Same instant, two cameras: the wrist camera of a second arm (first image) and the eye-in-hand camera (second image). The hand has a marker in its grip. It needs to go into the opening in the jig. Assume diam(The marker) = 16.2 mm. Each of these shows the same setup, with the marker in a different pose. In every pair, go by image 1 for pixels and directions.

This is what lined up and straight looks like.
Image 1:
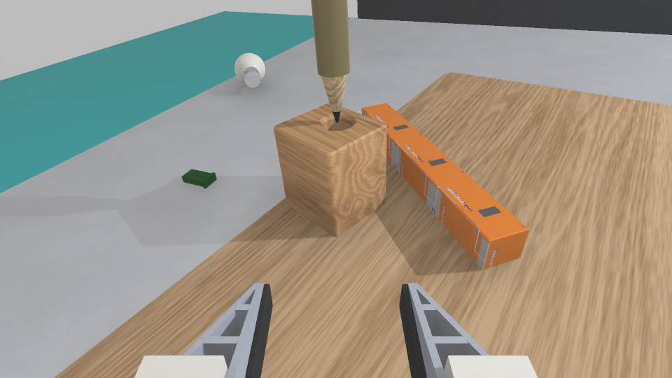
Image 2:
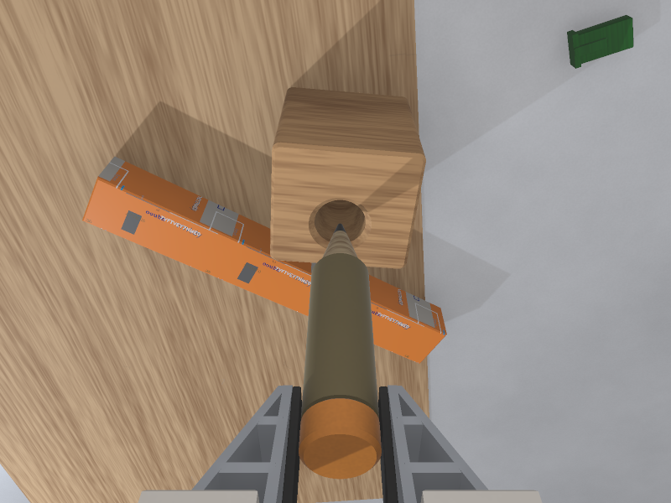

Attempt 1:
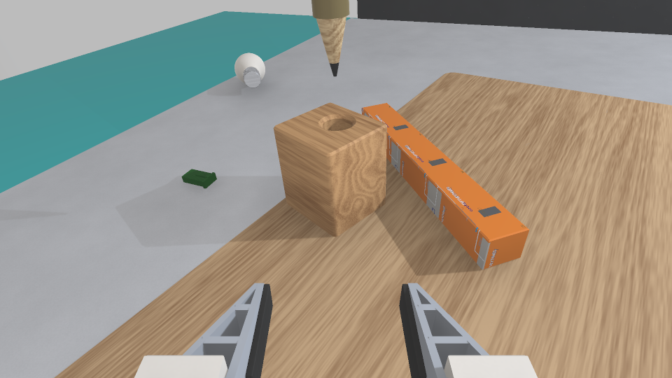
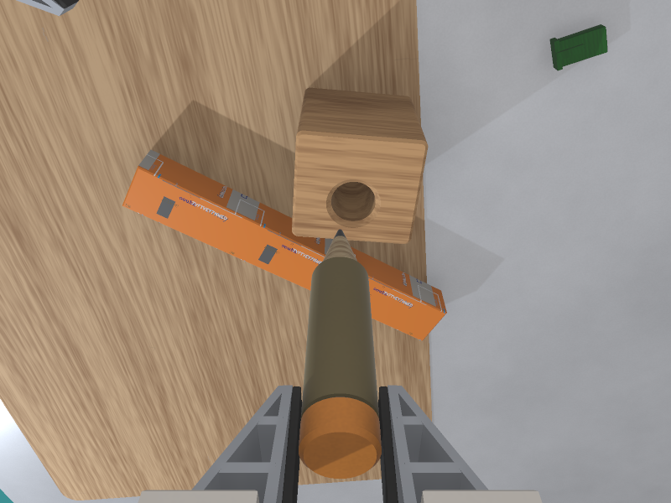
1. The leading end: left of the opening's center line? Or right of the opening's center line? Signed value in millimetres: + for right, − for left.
0.5

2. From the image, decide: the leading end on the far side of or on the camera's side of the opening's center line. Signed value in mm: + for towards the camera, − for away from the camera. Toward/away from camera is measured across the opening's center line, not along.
6.7

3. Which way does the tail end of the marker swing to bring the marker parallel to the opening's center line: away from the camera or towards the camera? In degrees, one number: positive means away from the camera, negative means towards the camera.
0.0

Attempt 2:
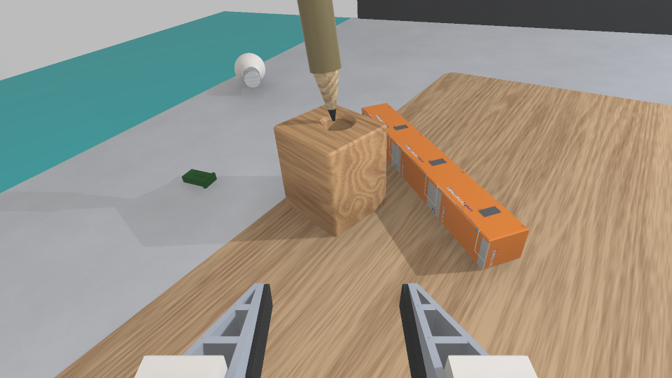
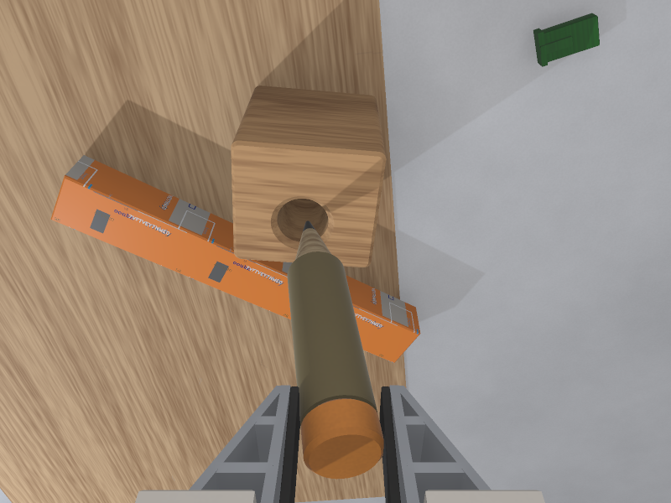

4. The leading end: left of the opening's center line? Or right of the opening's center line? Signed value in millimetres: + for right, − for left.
-1.8

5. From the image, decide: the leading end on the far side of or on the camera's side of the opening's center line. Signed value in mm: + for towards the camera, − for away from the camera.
-0.7

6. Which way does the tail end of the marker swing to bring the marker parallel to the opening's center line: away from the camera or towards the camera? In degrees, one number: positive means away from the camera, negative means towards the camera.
-6.1

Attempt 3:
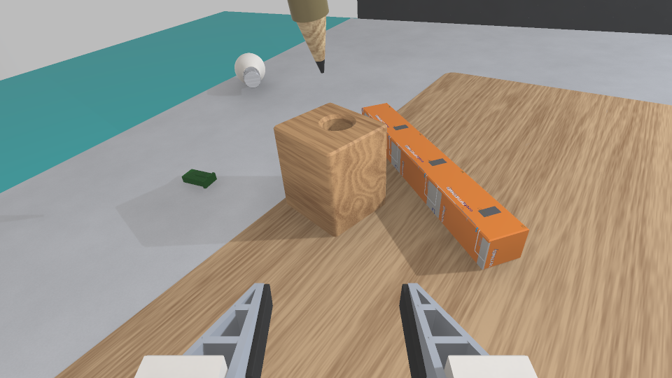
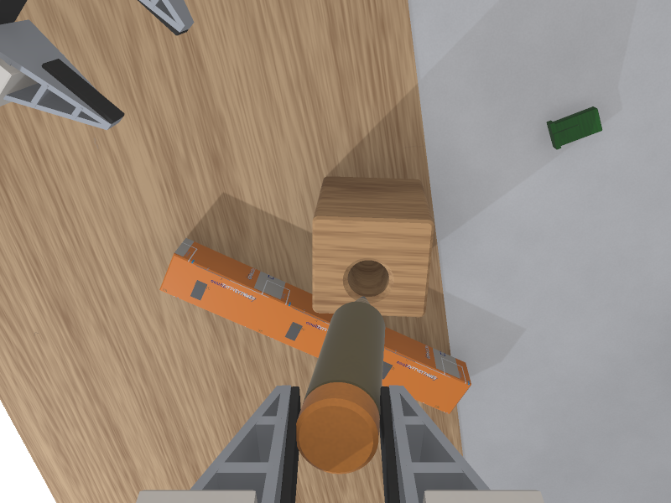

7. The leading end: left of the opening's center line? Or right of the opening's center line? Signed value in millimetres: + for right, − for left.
-5.6

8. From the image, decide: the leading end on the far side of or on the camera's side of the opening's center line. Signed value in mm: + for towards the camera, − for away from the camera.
7.4

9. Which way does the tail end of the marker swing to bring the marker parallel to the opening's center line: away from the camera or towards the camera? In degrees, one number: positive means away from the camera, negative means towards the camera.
9.9
